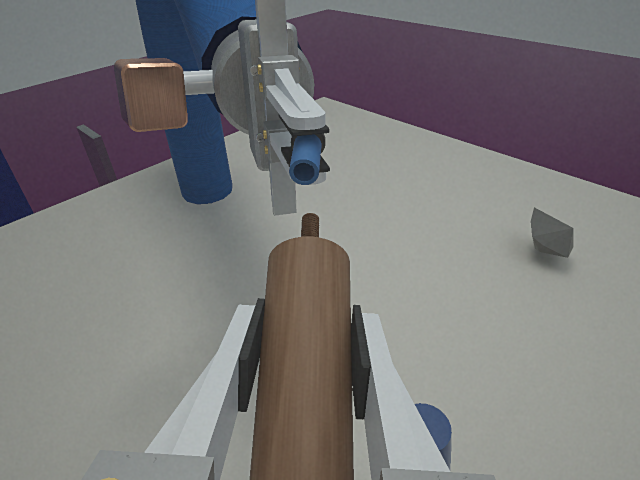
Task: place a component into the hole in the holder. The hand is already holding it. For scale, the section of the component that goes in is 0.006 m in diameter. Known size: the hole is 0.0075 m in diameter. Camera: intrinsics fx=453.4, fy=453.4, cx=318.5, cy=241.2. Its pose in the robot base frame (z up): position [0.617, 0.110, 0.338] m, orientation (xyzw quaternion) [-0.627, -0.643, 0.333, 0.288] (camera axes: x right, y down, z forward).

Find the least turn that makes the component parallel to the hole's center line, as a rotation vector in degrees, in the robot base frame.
[0, -9, -2]

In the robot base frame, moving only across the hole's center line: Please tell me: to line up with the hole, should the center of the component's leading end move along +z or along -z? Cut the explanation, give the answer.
+z

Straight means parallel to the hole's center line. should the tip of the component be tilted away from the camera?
yes

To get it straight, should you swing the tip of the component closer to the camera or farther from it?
farther

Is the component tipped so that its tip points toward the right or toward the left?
Its tip points toward the left.

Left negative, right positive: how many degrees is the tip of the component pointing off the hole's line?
-3°

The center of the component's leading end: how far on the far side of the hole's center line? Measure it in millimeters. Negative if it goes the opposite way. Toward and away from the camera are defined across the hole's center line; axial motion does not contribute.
+6.8

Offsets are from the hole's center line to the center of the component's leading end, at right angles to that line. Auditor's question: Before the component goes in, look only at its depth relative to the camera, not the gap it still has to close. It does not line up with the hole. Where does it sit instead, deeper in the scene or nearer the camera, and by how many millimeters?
Deeper in the scene, 6.8 mm

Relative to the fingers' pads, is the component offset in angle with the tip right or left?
left
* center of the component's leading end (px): (310,218)
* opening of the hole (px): (304,172)
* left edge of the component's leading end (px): (301,217)
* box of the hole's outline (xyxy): [293, 163, 314, 181]
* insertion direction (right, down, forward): [0.05, -0.64, 0.76]
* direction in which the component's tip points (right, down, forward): [0.01, -0.75, 0.66]
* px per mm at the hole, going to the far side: 2.4
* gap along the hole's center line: 17.3 mm
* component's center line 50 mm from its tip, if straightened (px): (298,338)
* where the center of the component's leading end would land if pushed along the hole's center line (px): (313,189)
